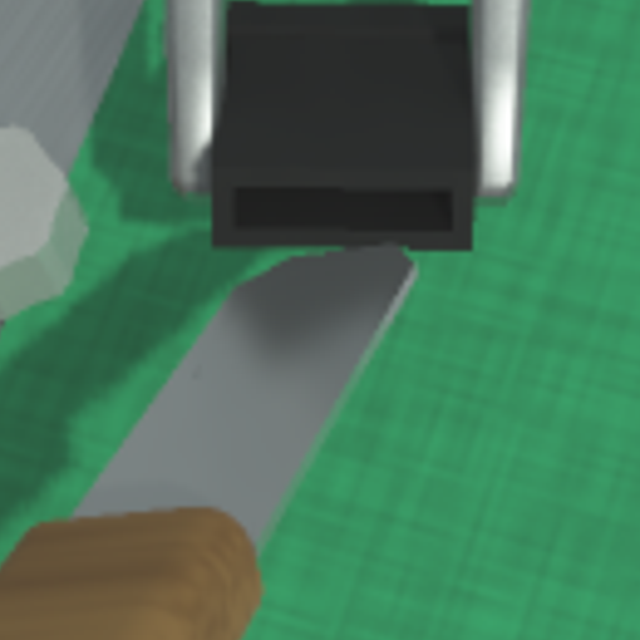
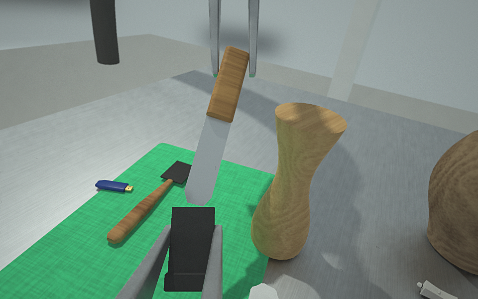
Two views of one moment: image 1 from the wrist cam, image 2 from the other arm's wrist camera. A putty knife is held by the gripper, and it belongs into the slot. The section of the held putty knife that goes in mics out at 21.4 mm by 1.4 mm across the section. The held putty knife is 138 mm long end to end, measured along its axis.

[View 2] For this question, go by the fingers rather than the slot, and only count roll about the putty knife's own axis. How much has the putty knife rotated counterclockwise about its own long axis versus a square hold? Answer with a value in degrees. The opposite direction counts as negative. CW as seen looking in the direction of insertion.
+14
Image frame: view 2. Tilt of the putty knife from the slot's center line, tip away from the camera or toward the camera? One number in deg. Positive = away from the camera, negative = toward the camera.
+3
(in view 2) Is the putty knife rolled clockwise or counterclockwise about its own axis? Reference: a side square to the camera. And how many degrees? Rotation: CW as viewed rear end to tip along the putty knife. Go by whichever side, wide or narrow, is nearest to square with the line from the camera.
Counterclockwise, 4 degrees
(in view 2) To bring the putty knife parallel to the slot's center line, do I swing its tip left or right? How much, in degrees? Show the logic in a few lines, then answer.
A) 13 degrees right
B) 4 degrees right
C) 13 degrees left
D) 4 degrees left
Tip at [195, 204]
50 mm back along its center line: [212, 143]
If it were straight, that would be at [197, 141]
The difference has a component of 14.3 px right
At about 1.24 px/mm, that's 14.3 / 1.24 = 11.5 mm
Its rear end leans asin(11.5 / 50) = 13° that way, so its tip points left
So: A
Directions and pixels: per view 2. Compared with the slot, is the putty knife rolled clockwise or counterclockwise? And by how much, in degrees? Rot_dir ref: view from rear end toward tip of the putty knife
Counterclockwise, 14 degrees
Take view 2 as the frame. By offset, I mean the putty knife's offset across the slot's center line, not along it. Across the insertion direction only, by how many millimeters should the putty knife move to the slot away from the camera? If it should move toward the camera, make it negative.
-4.4 mm
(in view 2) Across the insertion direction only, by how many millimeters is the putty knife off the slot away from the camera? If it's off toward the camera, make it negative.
+4.4 mm
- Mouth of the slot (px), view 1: [343, 209]
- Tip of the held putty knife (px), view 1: [343, 252]
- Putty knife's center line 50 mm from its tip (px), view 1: [214, 454]
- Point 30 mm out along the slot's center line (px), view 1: [338, 324]
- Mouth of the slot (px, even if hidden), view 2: [194, 207]
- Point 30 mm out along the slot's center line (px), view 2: [196, 167]
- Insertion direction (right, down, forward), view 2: [0.00, 0.96, -0.28]
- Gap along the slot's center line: 2.3 mm
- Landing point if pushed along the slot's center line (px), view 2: [194, 207]
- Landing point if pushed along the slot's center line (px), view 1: [344, 244]
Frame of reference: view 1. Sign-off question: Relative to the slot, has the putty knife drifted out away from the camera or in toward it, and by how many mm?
Out away from the camera, 4.4 mm
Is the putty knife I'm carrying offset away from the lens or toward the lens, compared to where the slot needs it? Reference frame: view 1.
It's offset away from the lens.
